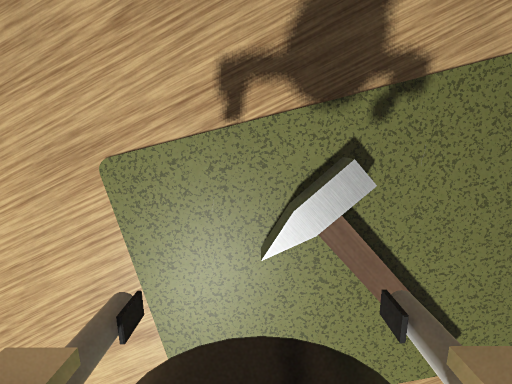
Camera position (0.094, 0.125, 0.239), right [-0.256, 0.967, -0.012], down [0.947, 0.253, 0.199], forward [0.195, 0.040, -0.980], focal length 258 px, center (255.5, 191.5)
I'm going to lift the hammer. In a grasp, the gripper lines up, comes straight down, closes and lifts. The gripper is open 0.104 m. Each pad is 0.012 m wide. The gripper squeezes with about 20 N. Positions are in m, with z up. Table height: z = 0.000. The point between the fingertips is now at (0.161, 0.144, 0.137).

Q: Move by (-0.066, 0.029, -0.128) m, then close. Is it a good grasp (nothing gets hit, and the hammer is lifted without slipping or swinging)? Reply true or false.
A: false

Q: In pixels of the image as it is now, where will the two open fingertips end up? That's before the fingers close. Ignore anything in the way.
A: (252, 155) and (370, 154)
